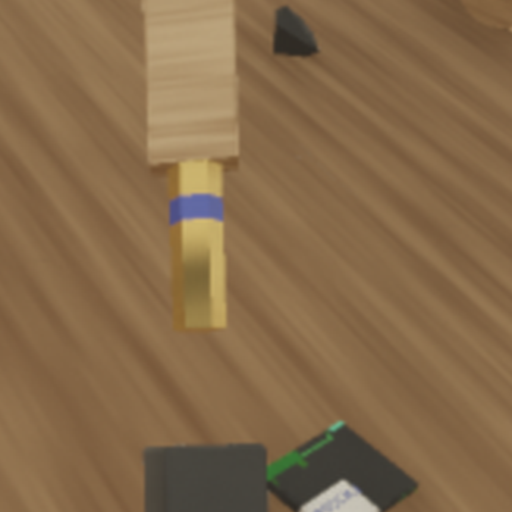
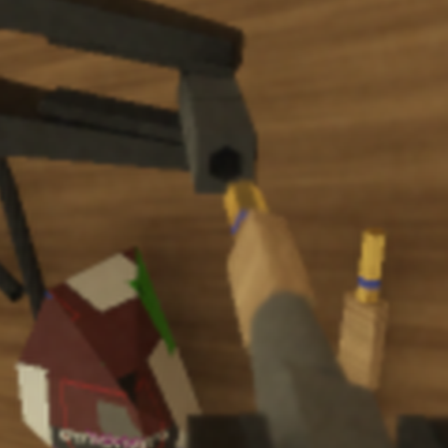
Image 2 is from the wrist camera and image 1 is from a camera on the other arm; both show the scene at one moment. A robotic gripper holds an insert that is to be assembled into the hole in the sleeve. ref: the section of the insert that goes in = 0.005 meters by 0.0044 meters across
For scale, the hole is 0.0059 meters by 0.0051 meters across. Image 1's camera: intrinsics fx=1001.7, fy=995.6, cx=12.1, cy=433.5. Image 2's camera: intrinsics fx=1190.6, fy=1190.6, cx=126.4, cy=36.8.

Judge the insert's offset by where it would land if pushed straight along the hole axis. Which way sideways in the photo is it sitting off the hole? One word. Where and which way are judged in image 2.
right

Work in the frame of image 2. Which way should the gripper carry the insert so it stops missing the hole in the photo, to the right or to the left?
It should carry it to the left.

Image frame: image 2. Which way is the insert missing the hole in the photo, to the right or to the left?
It's missing it to the right.

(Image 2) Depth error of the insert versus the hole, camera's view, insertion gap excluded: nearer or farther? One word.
farther

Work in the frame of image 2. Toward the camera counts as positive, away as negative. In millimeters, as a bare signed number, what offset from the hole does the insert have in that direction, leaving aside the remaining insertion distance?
-0.8

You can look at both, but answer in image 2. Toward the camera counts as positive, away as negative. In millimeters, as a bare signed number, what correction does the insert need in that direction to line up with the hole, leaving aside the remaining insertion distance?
0.8

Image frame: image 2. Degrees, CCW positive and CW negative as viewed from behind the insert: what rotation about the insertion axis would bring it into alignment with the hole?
19°

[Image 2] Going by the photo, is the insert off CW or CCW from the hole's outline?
It's off 19° CW.

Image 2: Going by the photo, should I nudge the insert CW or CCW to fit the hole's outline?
Nudge it 19° CCW.
